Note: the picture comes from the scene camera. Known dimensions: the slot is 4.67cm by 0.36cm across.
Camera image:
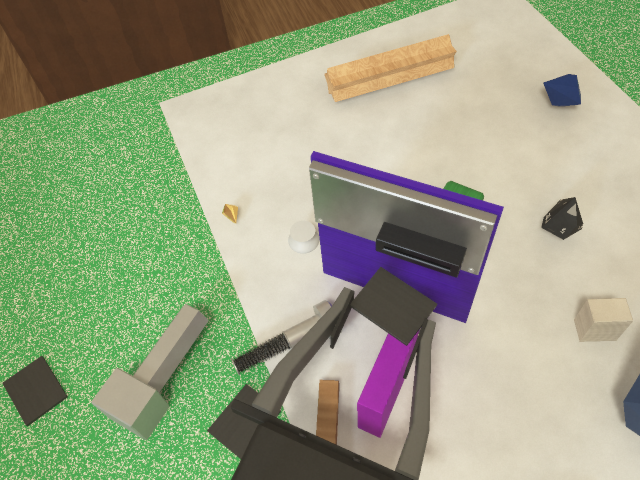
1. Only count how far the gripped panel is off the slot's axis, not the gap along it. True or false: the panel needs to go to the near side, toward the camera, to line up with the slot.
True

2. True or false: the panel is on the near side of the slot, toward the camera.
False

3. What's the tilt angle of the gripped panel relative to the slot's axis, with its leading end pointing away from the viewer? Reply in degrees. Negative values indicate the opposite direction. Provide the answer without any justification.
-3

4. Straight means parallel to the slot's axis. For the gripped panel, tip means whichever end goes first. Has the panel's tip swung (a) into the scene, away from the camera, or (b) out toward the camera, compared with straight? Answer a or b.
b

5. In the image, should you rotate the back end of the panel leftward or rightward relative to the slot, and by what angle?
Rightward, 14°

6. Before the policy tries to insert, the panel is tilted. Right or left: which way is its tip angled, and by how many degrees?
Right, 14 degrees

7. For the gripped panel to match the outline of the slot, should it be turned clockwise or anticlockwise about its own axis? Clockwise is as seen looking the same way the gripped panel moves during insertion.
anticlockwise
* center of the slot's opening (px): x=416, y=258
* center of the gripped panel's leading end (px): x=408, y=285
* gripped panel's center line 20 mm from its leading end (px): x=391, y=307
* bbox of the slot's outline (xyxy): [383, 246, 450, 271]
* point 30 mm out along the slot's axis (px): x=401, y=295
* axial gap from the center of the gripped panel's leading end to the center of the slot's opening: 13.8 mm
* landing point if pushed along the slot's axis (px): x=415, y=269
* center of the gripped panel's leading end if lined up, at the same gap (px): x=409, y=275
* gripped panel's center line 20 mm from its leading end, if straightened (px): x=398, y=310
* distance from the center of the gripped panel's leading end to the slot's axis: 14.5 mm
